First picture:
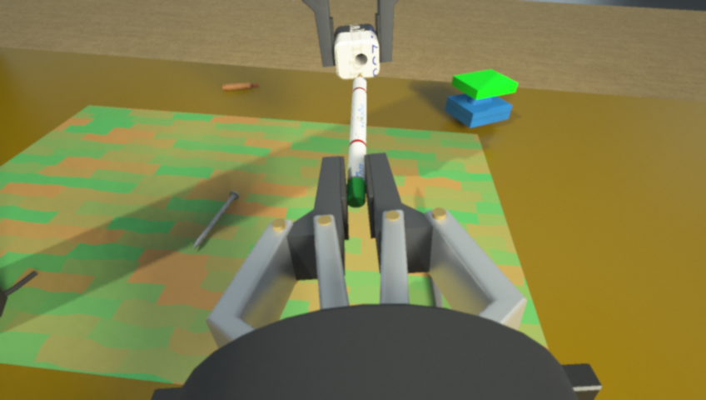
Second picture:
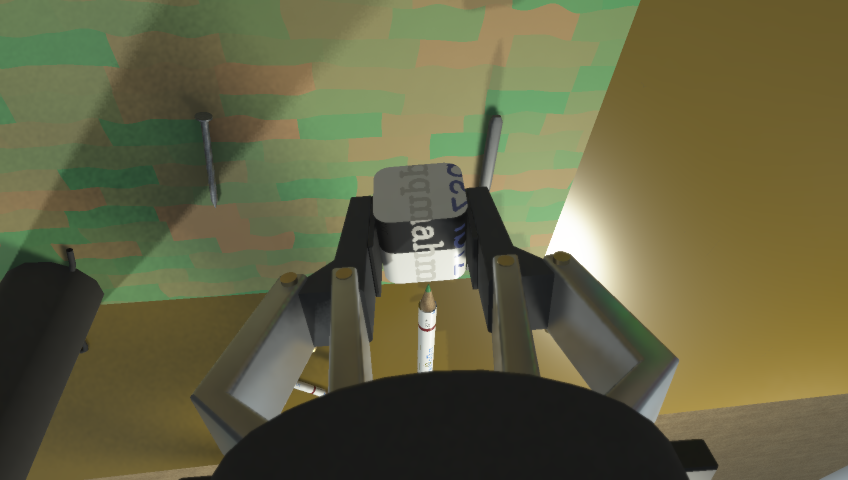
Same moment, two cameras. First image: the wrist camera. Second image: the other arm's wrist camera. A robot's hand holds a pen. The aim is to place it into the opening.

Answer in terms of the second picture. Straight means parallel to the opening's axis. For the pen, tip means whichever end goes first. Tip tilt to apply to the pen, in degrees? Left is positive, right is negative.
+4°
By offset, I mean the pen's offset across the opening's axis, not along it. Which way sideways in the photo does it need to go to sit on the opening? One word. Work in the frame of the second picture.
right
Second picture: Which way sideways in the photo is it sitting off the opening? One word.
left
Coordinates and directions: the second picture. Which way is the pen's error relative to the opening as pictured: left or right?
Left
